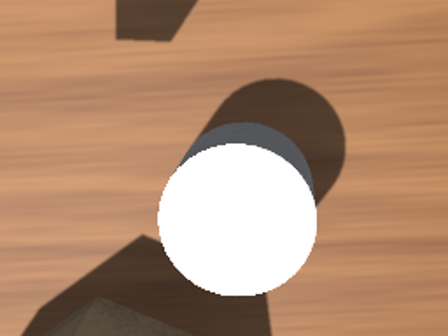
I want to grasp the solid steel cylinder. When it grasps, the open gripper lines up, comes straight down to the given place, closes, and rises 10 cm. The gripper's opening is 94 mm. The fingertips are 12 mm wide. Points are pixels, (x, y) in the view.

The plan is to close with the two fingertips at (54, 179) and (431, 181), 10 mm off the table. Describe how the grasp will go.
It's held firmly, and lifts cleanly.
